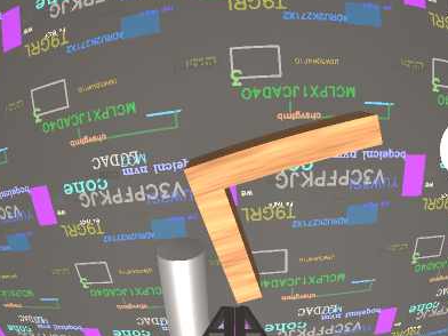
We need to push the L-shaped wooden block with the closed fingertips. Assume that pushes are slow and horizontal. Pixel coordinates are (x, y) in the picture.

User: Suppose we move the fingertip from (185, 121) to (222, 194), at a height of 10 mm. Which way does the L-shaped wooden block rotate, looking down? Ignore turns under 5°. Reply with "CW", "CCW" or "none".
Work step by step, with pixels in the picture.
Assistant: In the picture, it goes mostly down.
The center of mass is at (260, 189).
The push's line passes left of the center of mass.
Pushing down, left of the center of mass, turns it counterclockwise.
Answer: CCW
